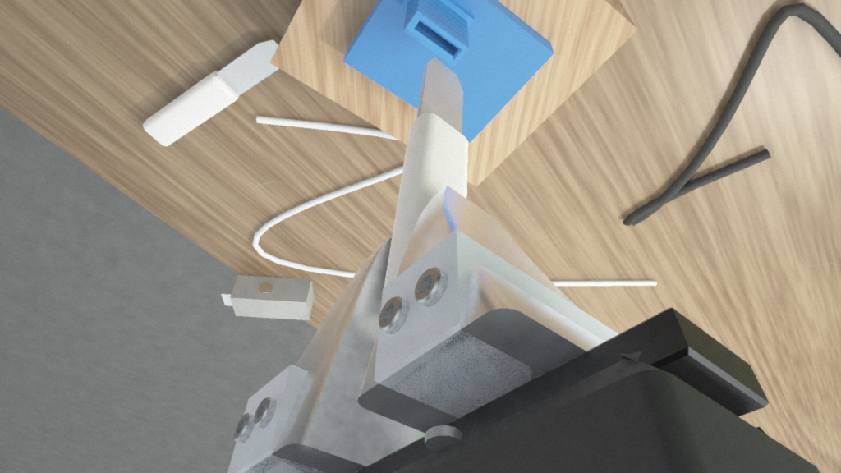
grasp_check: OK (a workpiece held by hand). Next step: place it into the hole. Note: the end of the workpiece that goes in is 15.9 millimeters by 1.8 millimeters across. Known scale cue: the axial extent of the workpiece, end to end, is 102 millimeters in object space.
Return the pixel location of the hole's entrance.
(436, 40)

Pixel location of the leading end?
(445, 67)

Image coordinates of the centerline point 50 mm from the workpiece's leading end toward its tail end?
(437, 156)

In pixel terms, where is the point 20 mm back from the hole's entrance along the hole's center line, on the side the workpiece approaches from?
(435, 66)

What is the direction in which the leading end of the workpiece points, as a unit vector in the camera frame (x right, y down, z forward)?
[0.08, -0.73, 0.68]

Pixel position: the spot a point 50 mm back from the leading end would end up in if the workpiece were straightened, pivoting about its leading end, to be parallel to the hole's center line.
(445, 151)

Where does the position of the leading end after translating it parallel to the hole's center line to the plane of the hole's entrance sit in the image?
(445, 53)

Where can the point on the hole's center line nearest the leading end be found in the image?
(436, 53)

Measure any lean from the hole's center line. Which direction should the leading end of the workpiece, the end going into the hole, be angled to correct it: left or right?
left

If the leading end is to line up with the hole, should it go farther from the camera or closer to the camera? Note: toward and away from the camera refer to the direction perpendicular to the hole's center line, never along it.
Closer

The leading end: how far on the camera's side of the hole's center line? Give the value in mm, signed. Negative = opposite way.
-4.9

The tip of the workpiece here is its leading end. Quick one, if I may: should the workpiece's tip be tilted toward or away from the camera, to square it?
Away

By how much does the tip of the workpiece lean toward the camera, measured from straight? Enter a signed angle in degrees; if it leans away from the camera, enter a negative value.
2°

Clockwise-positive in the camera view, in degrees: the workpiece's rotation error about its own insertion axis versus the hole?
5°
